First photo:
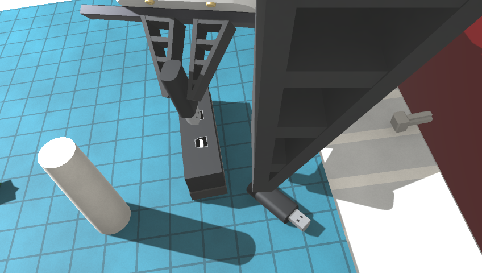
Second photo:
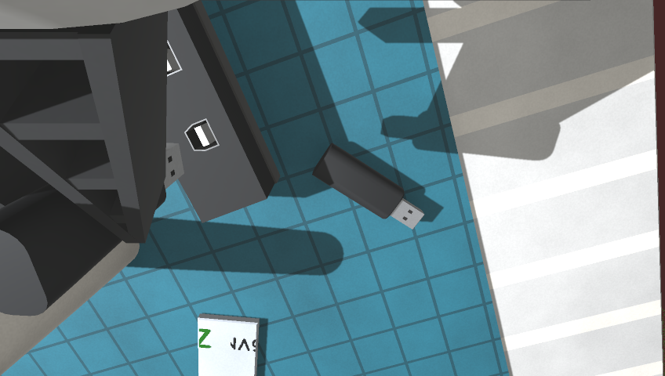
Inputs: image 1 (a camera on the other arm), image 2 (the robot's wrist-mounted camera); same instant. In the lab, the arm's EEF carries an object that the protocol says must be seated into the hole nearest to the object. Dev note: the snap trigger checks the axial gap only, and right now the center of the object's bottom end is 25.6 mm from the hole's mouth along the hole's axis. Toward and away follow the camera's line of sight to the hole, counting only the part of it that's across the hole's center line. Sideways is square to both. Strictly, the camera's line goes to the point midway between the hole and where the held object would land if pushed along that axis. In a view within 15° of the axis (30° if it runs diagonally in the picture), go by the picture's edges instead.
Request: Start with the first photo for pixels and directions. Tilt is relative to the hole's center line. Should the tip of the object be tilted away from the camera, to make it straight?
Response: No
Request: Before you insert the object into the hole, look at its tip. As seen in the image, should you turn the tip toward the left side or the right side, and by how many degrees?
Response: The left side, 6.0 degrees
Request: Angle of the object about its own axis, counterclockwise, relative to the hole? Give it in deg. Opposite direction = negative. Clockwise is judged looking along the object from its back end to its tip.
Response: -21.2
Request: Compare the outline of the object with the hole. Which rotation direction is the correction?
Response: Counterclockwise
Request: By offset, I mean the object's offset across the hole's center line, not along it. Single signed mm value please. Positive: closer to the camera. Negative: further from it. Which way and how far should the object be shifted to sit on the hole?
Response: -1
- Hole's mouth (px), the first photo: (201, 142)
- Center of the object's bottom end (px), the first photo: (194, 119)
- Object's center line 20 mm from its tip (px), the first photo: (185, 100)
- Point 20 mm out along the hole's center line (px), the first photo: (195, 124)
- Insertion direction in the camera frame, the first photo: [0.08, 0.60, 0.80]
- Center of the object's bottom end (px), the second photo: (167, 157)
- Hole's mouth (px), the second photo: (201, 136)
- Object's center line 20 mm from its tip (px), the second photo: (120, 191)
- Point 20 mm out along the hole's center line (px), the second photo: (175, 150)
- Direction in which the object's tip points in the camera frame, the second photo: [0.06, -0.41, 0.91]
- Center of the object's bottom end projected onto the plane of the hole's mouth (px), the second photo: (202, 138)
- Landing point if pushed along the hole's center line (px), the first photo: (201, 143)
